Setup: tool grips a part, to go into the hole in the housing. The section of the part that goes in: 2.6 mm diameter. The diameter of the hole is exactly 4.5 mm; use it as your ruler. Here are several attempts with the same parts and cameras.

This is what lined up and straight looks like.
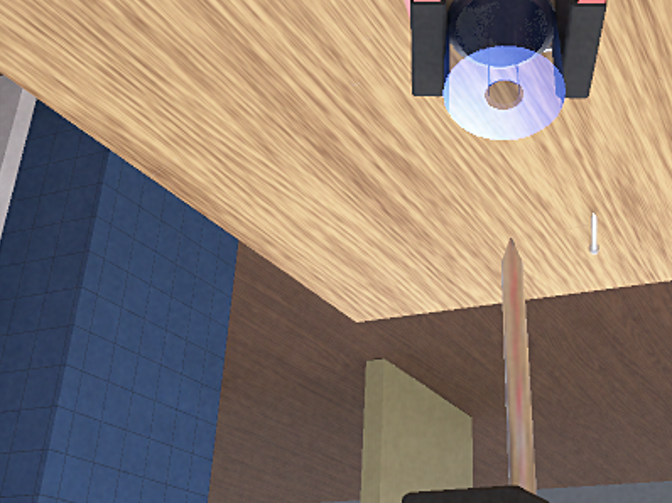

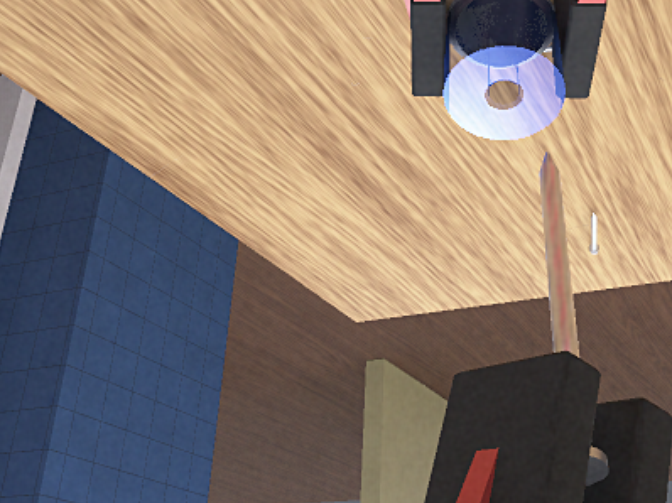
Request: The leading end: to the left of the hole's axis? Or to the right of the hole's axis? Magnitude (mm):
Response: 5 mm right

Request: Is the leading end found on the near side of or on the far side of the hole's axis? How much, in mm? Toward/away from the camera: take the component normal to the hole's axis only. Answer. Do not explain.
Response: 4 mm to the near side

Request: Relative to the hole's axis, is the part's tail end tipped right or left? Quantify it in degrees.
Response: 0°

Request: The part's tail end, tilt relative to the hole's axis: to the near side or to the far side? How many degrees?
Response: 0°

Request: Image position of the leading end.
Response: (547, 152)

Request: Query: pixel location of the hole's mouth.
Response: (504, 94)

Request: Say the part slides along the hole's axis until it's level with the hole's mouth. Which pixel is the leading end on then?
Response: (539, 71)

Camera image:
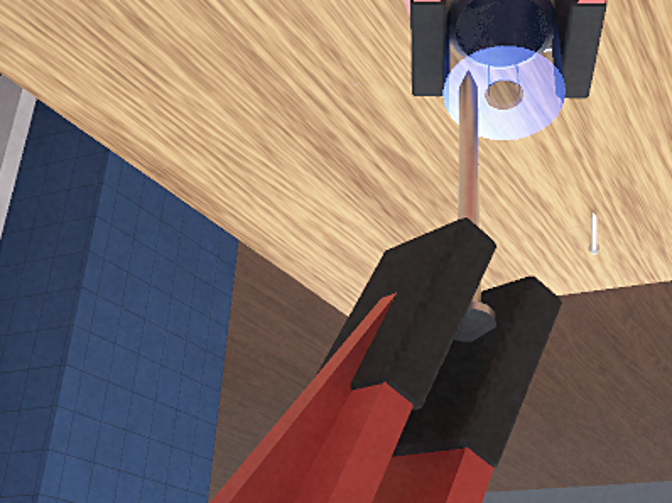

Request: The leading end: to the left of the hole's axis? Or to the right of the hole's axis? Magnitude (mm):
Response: 5 mm left

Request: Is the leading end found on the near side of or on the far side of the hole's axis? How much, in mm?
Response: 5 mm to the near side

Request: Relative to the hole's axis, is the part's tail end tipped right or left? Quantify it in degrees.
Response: 0°

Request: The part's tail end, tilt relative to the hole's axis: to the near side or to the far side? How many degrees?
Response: 0°

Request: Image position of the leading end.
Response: (468, 71)

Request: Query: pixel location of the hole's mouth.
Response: (504, 94)

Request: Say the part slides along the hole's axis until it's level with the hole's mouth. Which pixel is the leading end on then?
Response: (468, 66)

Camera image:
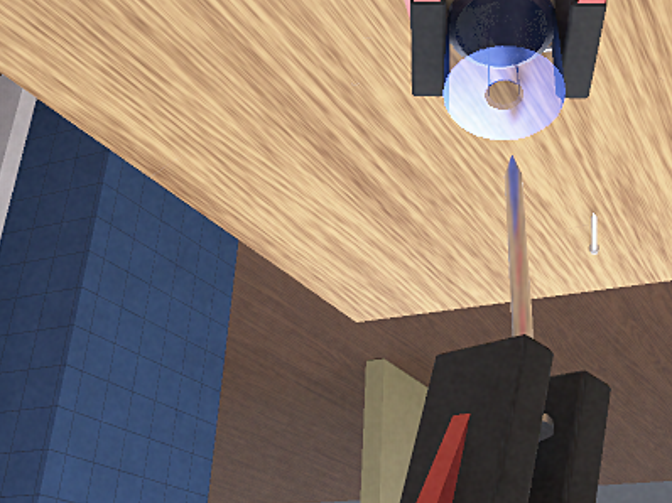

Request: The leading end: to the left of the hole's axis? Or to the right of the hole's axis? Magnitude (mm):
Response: 1 mm right

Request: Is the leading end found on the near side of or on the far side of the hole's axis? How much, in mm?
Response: 9 mm to the far side

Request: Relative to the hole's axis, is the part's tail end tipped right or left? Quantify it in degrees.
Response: 0°

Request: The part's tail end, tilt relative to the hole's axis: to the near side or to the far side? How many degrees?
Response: 3° to the far side

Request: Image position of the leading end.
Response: (512, 156)

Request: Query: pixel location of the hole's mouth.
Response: (504, 94)

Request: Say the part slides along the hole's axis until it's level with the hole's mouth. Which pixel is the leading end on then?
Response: (511, 141)

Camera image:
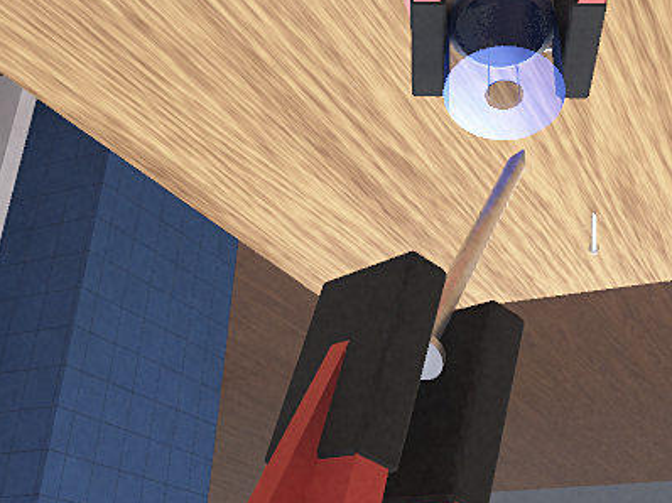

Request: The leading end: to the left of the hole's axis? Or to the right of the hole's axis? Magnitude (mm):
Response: 2 mm right

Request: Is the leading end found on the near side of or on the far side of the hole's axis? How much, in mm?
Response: 3 mm to the far side

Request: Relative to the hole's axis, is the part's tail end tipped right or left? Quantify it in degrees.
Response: 16° left

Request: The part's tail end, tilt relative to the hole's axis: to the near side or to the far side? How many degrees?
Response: 14° to the near side

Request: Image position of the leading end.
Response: (523, 150)

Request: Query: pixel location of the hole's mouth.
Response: (504, 94)

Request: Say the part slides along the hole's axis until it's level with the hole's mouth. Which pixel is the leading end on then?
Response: (520, 107)

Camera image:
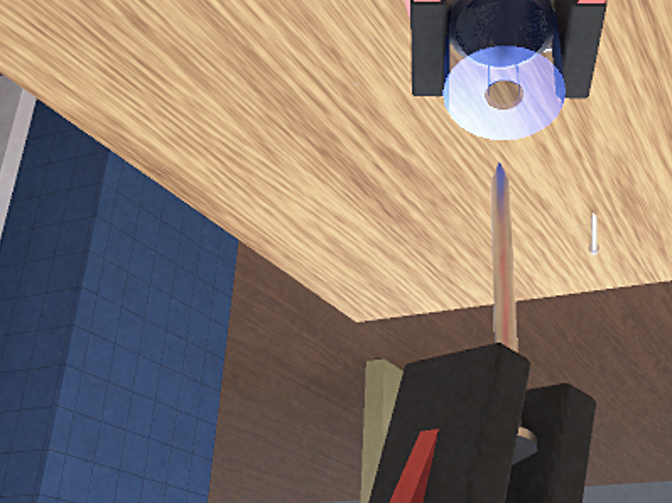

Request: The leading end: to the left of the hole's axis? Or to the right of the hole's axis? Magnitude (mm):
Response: 1 mm left

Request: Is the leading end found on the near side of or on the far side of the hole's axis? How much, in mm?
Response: 4 mm to the far side

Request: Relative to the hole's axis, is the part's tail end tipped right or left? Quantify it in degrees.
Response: 0°

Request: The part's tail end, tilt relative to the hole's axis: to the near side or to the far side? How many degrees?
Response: 0°

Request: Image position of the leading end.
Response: (499, 163)

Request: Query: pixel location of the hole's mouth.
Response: (504, 94)

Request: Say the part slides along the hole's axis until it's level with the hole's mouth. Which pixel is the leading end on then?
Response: (497, 117)

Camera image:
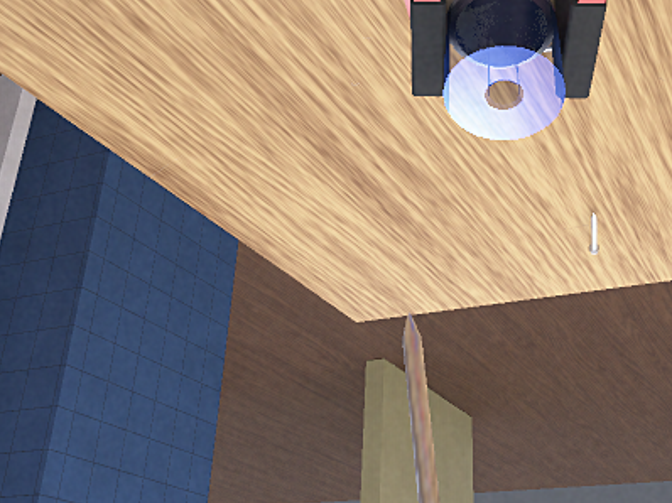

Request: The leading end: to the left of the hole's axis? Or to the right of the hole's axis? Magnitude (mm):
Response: 13 mm left

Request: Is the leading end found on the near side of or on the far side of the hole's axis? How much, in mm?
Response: 20 mm to the far side

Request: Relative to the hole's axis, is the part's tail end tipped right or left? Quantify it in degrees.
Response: 8° right

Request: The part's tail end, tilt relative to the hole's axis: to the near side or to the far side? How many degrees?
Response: 8° to the far side

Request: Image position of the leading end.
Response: (409, 313)

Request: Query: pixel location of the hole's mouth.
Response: (504, 94)

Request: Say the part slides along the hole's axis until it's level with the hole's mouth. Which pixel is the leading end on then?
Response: (415, 192)

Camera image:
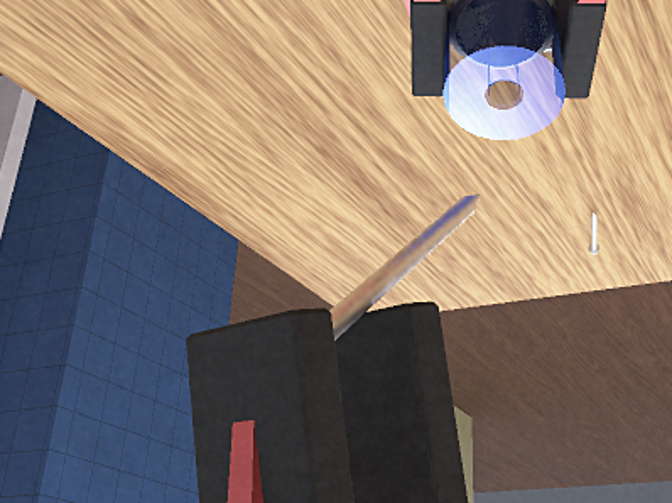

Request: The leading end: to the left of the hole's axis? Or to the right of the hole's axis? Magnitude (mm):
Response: 4 mm left

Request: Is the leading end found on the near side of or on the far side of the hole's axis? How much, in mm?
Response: 4 mm to the far side

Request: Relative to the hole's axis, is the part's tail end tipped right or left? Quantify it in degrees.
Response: 23° left

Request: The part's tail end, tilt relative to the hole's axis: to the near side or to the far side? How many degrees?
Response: 24° to the near side

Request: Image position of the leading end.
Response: (478, 195)

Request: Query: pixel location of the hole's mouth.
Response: (504, 94)

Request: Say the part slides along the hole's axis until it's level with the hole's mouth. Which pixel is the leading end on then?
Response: (477, 117)
